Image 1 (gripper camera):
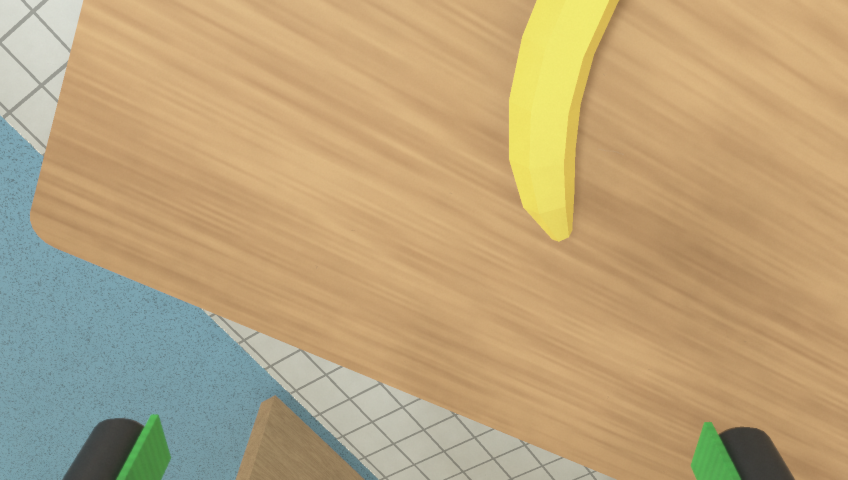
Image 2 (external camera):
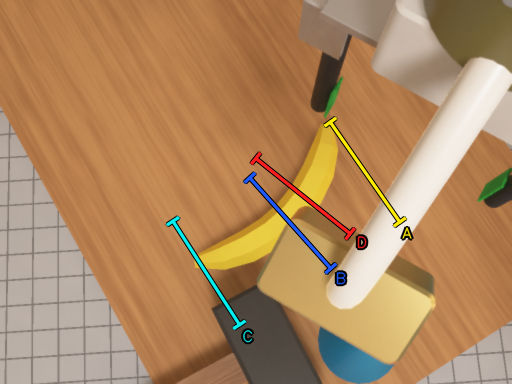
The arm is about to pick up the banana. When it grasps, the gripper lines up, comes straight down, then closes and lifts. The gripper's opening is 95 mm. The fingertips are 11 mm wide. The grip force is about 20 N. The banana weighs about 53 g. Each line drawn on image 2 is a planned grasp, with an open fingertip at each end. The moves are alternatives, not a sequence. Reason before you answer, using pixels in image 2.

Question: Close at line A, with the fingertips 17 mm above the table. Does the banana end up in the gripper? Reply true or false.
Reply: Open fingertips: (330, 122) and (399, 221)
Way in: clear.
Between the pads: nothing. They close 2 mm short of it.
Answer: false

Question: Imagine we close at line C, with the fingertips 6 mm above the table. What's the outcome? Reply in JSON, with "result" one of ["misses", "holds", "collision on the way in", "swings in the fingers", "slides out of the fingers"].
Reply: Open fingertips: (172, 221) and (239, 324)
Way in: a finger hits the mallet at (244, 319).
Answer: {"result": "collision on the way in"}
